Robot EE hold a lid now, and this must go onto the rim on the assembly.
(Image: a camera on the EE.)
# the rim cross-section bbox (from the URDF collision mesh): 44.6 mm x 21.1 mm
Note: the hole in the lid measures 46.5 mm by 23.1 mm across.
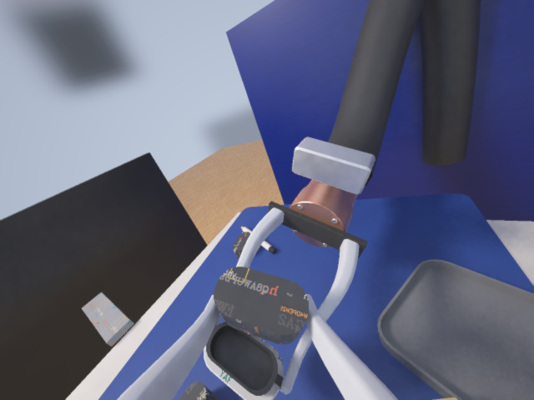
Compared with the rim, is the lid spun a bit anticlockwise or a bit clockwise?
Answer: anticlockwise

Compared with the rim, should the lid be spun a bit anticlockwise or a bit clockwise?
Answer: clockwise

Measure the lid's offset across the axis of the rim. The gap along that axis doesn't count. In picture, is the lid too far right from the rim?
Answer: Yes

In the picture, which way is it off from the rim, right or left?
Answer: right

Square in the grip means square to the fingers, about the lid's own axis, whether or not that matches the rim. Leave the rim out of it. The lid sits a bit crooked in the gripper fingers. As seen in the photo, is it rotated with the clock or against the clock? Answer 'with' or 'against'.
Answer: with

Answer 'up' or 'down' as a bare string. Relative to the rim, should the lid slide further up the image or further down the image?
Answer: down

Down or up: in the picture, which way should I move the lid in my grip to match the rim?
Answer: down

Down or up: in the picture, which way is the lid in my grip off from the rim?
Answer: up
